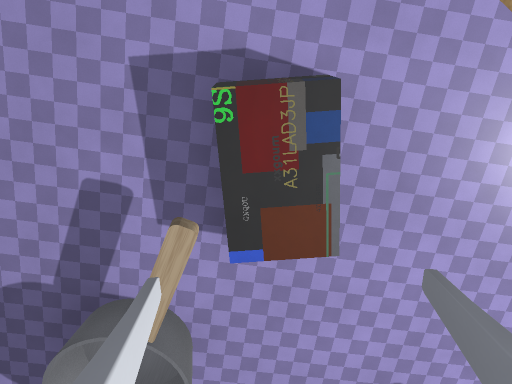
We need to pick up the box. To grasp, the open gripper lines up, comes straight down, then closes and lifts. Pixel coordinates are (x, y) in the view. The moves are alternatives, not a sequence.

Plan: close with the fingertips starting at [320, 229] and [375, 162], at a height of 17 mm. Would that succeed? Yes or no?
No

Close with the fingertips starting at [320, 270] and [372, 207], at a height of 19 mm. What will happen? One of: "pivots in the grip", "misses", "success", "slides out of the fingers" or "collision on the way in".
misses
